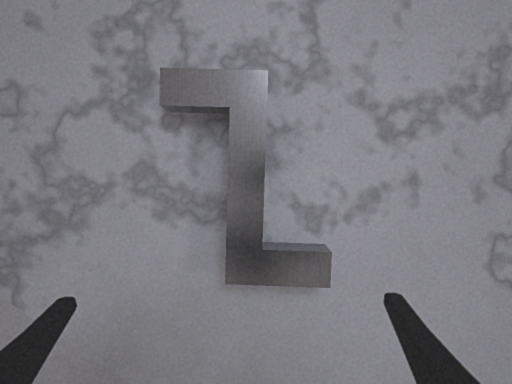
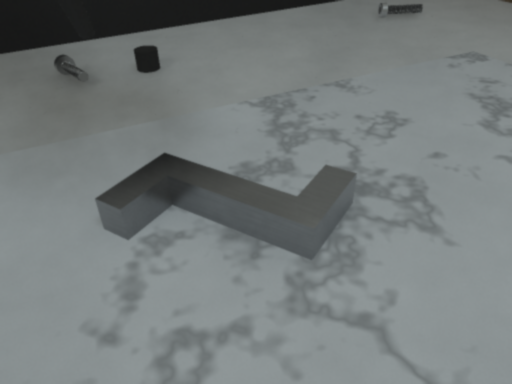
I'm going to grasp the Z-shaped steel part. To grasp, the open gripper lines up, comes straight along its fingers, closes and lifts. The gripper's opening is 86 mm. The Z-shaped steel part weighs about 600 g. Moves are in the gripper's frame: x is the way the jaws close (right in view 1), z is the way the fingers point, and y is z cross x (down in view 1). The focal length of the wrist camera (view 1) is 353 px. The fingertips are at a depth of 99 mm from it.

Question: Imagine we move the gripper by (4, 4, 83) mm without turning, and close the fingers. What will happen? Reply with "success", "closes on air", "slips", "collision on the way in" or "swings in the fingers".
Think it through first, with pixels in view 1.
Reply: Open fingertips: (165, 195) and (337, 192)
Their height above the table: 31 mm
Way in: clear.
Between the pads: nothing. They close 9 mm short of it.
Answer: closes on air

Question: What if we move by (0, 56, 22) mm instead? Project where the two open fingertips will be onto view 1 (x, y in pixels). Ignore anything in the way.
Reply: (133, 376) and (349, 375)

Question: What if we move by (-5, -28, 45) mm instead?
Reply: (105, 157) and (339, 152)

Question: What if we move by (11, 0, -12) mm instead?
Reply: (95, 334) and (443, 331)

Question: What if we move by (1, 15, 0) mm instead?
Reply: (91, 342) and (381, 340)

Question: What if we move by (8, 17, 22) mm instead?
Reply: (139, 298) and (382, 295)
